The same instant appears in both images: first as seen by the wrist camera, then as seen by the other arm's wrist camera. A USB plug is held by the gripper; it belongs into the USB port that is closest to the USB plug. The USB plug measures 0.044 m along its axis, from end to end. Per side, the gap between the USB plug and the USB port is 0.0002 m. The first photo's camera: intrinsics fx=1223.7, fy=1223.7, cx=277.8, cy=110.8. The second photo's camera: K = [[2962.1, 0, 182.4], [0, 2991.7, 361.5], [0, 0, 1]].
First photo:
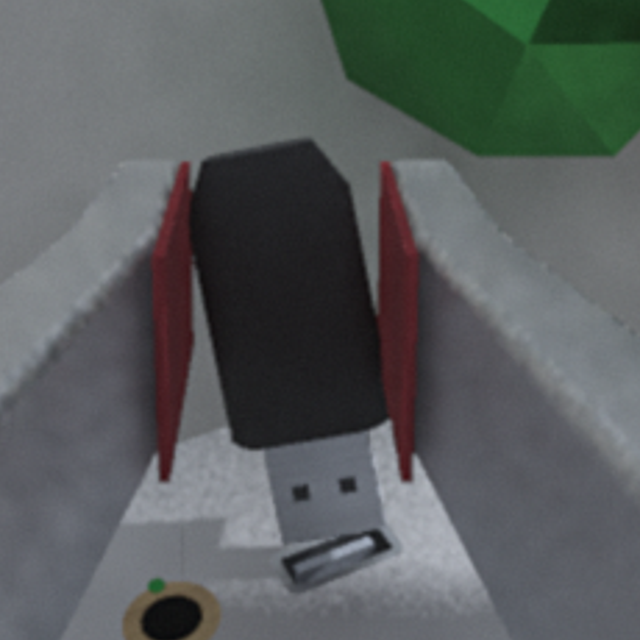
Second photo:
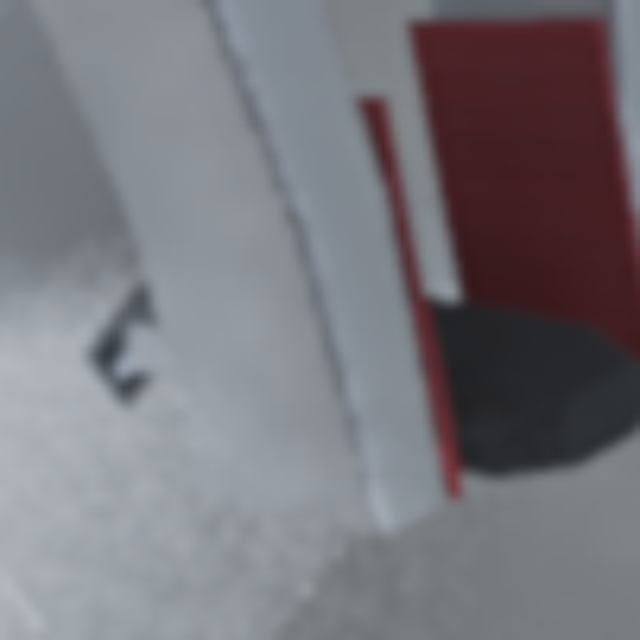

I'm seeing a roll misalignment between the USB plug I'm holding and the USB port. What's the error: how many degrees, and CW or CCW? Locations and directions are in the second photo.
24° CW

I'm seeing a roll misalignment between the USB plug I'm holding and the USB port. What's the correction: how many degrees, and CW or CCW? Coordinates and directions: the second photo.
24° CCW

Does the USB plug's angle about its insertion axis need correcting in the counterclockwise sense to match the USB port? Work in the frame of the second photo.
Yes.

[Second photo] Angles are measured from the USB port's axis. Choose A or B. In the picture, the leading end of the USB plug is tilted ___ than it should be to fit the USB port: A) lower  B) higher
B

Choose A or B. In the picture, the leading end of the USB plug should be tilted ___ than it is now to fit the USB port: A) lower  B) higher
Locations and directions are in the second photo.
A

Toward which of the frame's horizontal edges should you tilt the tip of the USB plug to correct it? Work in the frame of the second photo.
Toward the bottom edge

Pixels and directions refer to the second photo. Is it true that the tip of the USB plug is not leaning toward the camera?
No

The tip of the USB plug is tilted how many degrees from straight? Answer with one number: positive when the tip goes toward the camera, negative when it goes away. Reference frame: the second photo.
+10°

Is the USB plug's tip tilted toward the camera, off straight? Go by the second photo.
Yes.
